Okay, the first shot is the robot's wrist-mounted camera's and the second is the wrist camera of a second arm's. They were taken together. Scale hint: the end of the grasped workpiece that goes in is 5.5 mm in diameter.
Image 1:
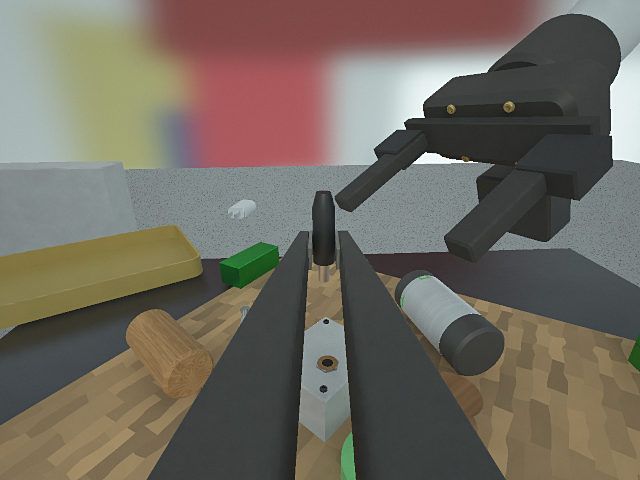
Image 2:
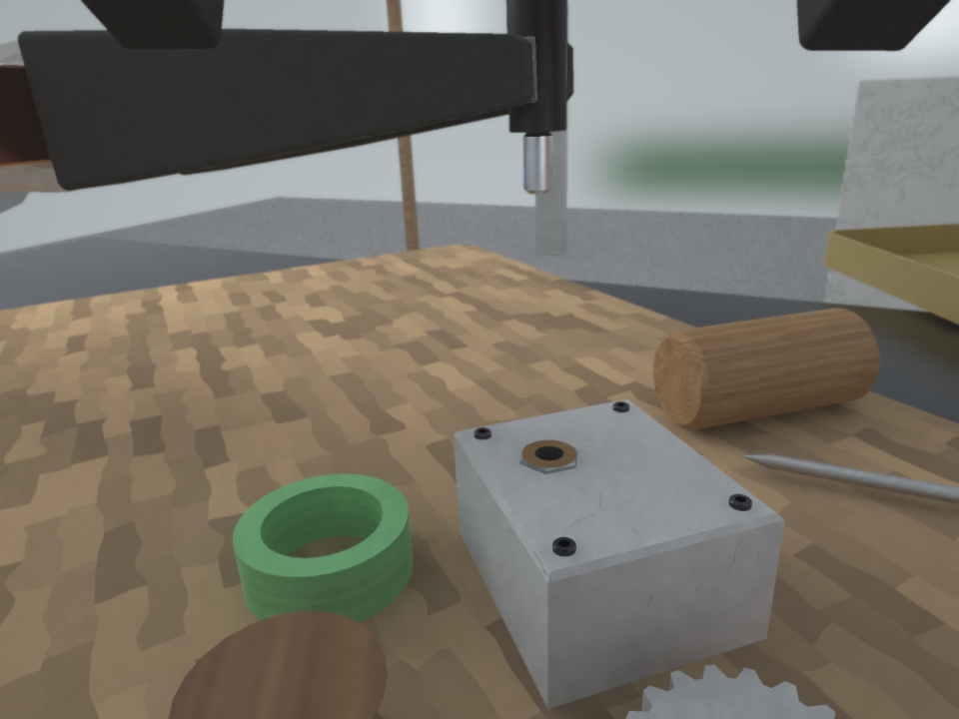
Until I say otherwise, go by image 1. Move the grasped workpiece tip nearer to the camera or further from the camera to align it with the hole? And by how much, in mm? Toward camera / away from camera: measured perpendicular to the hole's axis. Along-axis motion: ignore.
further, 2.9 mm

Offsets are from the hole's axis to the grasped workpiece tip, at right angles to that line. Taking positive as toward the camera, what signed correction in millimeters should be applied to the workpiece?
-2.9 mm

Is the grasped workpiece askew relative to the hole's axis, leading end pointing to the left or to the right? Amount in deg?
0 deg
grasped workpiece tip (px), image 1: (324, 281)
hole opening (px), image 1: (327, 362)
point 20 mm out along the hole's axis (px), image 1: (327, 333)
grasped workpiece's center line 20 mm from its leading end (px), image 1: (323, 243)
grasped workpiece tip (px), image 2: (538, 192)
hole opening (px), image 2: (549, 453)
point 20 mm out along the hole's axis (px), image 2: (549, 366)
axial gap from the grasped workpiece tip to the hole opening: 54.1 mm
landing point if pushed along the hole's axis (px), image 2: (540, 446)
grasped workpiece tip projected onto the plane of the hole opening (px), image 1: (324, 366)

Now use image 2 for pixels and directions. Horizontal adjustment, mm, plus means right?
1.9 mm

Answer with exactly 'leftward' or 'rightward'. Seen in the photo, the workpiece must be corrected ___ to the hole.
rightward
